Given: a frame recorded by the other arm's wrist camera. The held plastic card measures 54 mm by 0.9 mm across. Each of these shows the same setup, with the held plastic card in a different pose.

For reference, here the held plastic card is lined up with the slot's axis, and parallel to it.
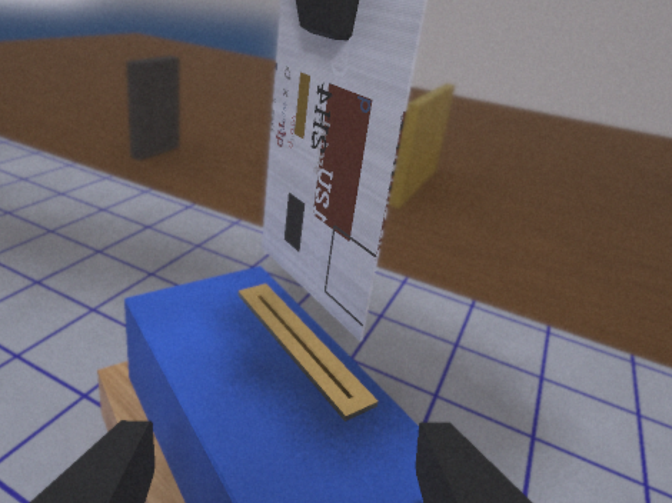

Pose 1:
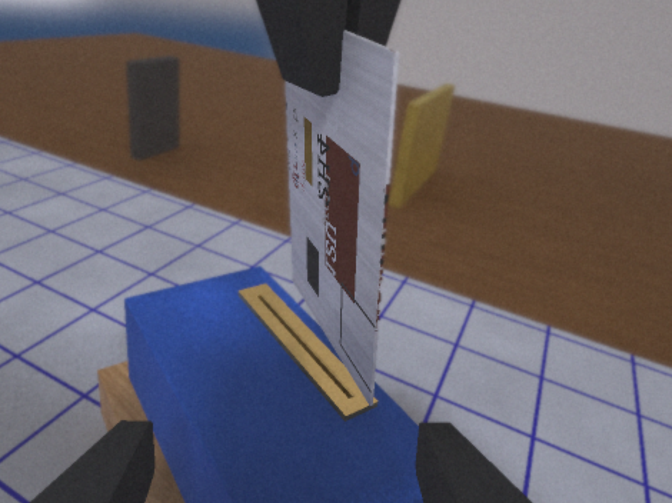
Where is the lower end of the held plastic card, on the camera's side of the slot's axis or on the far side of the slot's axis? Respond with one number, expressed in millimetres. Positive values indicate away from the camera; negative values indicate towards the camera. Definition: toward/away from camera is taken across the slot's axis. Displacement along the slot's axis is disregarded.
-10.5

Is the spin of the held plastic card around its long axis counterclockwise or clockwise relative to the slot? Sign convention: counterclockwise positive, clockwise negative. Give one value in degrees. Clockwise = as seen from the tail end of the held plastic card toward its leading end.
-11

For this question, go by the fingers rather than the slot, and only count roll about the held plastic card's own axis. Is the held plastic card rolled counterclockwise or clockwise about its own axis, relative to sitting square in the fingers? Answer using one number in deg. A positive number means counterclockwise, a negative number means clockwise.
-11
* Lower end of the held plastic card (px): (327, 334)
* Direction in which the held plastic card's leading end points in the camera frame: [0.02, 0.86, 0.51]

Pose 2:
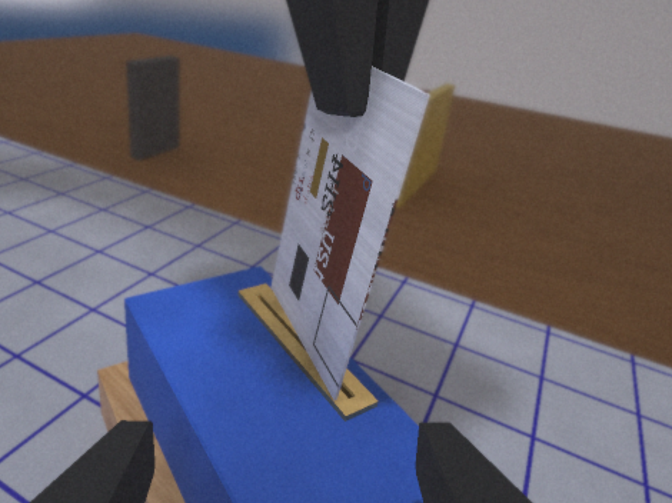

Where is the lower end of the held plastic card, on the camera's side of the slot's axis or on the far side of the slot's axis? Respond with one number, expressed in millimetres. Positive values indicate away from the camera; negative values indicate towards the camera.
-0.2

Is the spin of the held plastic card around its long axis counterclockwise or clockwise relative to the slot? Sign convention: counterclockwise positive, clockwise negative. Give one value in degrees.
-11

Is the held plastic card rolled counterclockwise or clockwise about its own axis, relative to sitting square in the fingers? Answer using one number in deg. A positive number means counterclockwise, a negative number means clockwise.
-11
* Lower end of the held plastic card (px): (299, 336)
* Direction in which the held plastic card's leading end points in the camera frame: [-0.20, 0.88, 0.42]

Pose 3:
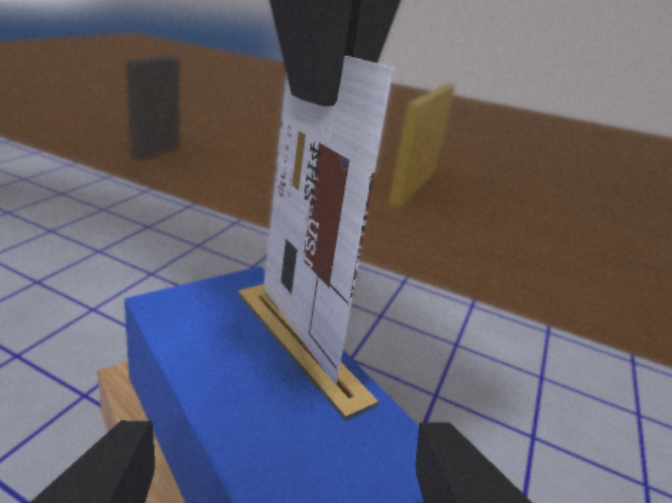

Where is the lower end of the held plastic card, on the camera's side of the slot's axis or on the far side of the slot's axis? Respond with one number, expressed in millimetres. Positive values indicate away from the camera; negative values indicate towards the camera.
2.2

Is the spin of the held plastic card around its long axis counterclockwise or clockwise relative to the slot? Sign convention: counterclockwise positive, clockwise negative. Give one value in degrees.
-8

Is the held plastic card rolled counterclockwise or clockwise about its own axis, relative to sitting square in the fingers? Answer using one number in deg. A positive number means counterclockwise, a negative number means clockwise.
-8
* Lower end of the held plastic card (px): (295, 329)
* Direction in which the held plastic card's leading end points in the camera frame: [-0.12, 0.92, 0.36]
